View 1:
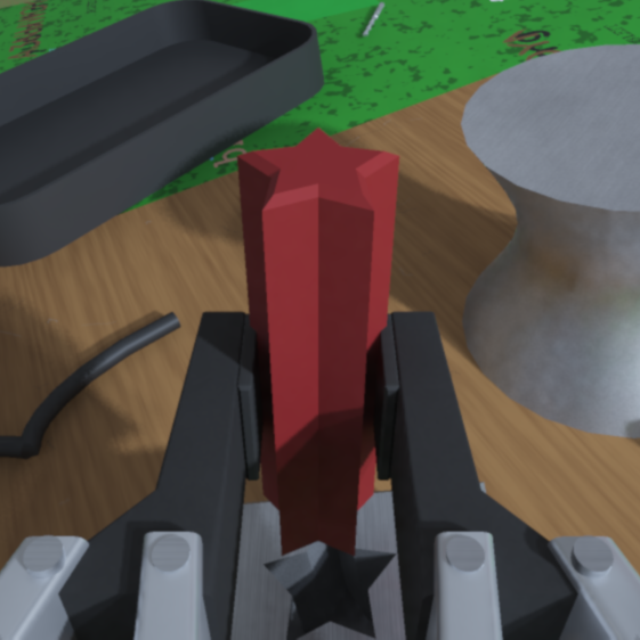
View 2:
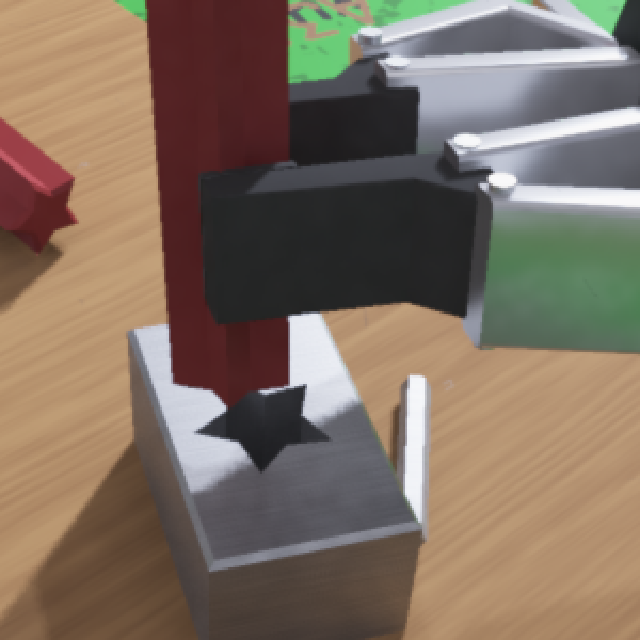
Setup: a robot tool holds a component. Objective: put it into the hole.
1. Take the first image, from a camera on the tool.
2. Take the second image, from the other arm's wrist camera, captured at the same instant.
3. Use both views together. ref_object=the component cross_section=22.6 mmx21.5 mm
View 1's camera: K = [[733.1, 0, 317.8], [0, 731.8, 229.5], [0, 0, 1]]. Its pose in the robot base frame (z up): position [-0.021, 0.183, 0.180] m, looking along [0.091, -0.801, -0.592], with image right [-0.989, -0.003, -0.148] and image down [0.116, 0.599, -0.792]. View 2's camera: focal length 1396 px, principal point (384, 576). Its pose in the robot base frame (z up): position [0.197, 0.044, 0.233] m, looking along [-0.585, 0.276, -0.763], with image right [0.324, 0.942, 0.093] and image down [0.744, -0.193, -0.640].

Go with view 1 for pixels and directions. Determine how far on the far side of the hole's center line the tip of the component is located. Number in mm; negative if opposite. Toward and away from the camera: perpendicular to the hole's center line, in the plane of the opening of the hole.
7
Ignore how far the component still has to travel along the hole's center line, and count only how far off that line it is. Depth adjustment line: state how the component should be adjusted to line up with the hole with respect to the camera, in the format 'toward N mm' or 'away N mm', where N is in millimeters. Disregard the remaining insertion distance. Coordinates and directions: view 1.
toward 7 mm
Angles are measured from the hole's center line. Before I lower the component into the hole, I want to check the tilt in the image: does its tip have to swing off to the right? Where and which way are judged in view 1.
Yes
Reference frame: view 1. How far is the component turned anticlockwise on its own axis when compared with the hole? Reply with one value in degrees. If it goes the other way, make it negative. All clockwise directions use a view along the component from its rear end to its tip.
0.0
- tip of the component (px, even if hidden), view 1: (318, 513)
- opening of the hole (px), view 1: (329, 580)
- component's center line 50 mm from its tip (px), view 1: (318, 337)
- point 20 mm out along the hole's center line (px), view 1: (314, 526)
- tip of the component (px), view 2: (232, 379)
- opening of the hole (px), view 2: (263, 421)
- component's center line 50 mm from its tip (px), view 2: (223, 135)
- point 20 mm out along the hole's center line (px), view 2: (266, 346)
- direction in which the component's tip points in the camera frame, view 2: [-0.04, 0.74, 0.67]
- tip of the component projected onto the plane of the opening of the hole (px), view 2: (231, 427)
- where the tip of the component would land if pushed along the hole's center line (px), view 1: (327, 548)
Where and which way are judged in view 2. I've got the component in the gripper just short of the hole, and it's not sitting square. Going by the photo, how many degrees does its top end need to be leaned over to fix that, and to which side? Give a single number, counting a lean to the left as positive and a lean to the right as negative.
-2.4°
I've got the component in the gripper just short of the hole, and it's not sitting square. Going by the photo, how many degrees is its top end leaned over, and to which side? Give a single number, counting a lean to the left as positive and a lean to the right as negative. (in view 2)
2.4°
